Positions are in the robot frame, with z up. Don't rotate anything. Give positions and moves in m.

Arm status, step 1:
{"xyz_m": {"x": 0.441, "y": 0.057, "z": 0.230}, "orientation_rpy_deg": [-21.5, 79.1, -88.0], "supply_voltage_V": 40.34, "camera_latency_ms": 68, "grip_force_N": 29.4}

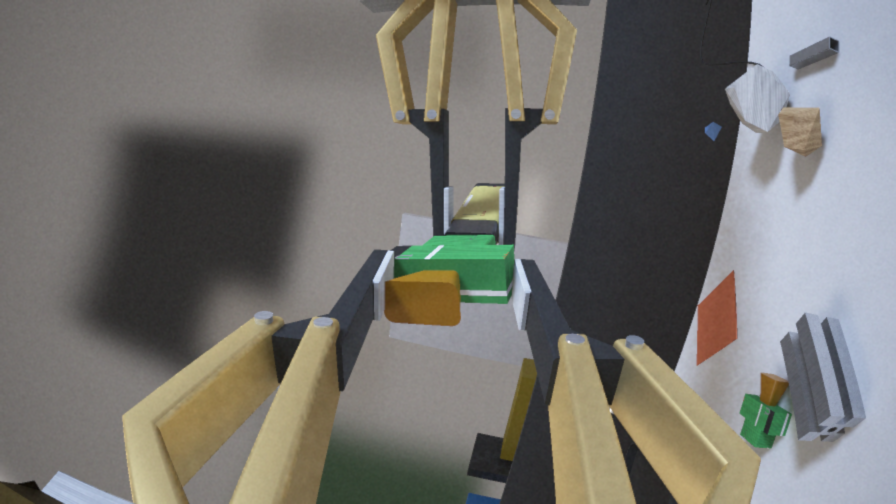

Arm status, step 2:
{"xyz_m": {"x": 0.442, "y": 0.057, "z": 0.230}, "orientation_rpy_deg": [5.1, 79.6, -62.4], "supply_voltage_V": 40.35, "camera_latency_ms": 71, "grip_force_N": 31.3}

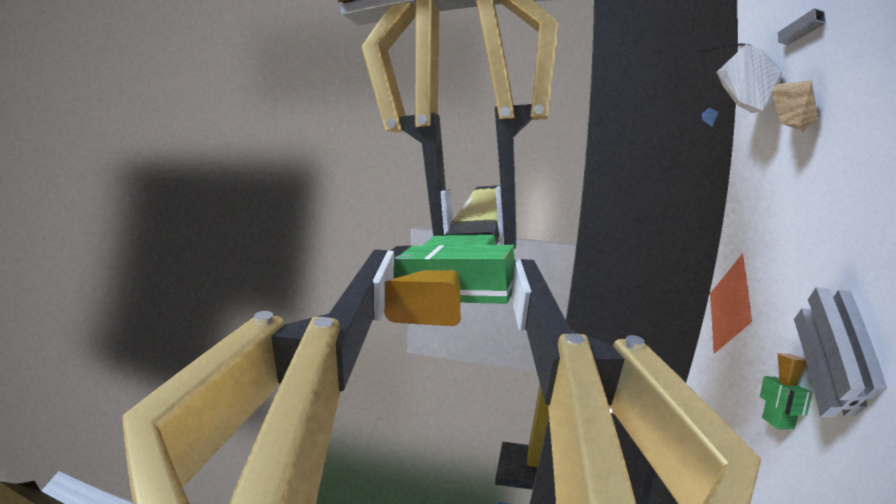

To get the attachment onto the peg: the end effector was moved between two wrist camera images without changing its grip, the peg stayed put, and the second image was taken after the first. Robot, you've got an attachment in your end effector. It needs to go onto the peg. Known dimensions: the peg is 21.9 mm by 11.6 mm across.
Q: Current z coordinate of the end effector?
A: 0.230
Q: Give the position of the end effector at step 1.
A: {"x": 0.441, "y": 0.057, "z": 0.230}
